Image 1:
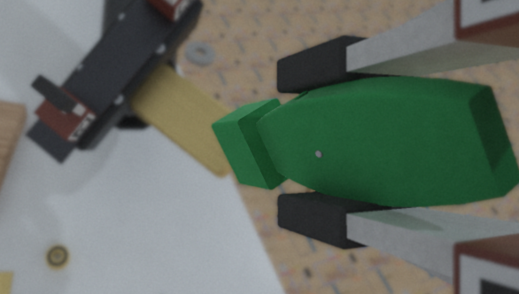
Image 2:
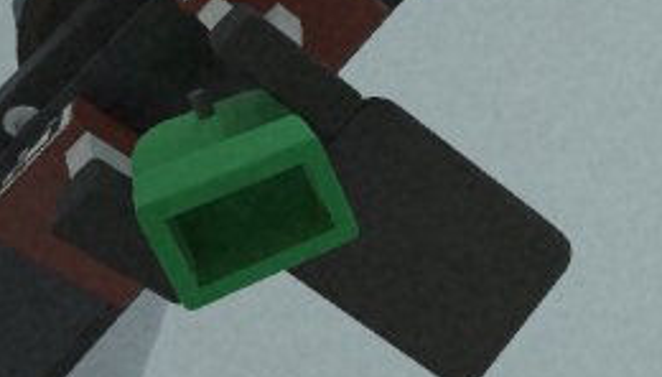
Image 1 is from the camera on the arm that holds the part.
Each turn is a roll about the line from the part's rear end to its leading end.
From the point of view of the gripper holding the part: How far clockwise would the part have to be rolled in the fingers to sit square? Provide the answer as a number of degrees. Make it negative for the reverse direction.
28.3
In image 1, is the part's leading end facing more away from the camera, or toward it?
Away
